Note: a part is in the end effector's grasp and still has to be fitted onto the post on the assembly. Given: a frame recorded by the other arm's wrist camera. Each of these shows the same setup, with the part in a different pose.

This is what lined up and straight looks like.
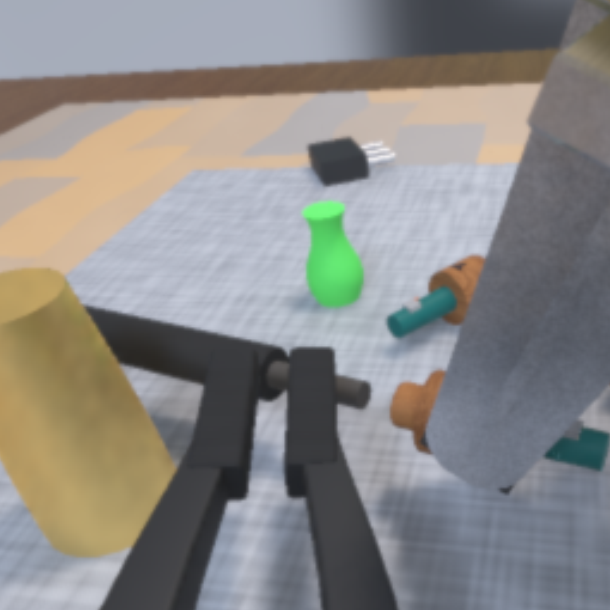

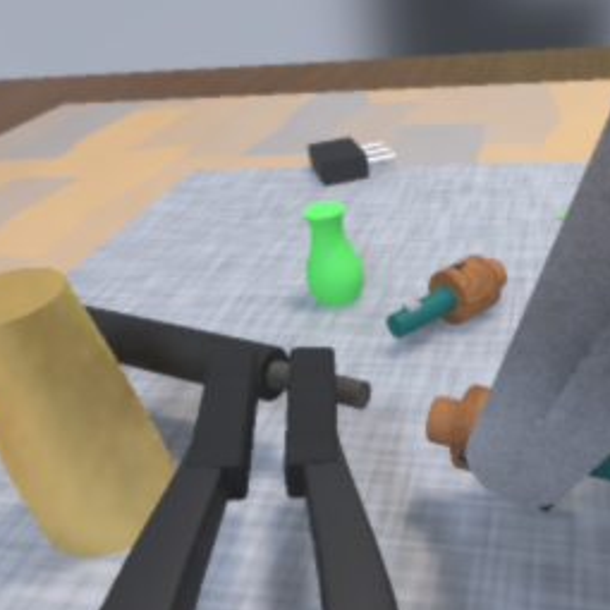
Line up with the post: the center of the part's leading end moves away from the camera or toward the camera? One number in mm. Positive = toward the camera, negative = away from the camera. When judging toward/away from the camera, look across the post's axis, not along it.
1

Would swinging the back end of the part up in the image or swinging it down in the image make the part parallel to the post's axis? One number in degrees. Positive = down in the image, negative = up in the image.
0

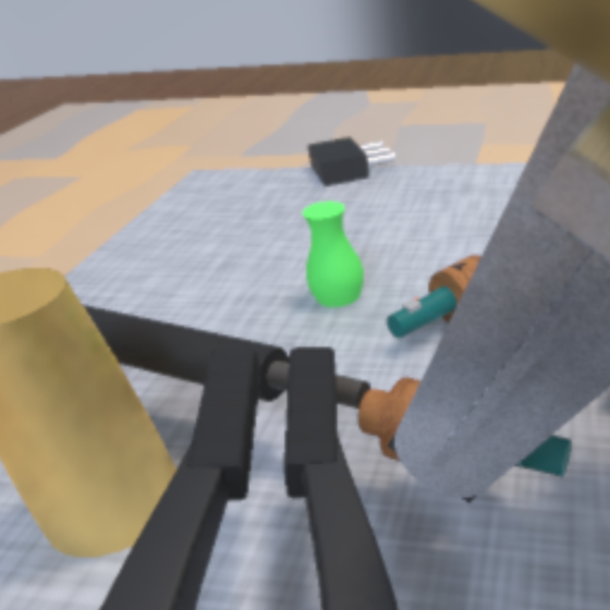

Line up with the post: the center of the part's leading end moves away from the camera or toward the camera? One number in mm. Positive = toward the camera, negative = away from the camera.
0

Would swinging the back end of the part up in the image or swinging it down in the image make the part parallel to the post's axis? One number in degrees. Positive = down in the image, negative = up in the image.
0

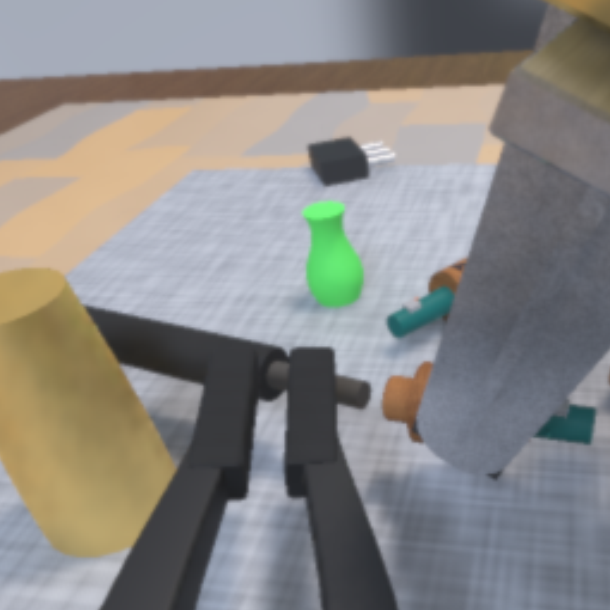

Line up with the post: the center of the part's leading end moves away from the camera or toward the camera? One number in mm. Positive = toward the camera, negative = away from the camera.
3

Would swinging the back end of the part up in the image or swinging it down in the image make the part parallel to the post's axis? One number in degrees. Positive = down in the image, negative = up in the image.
5
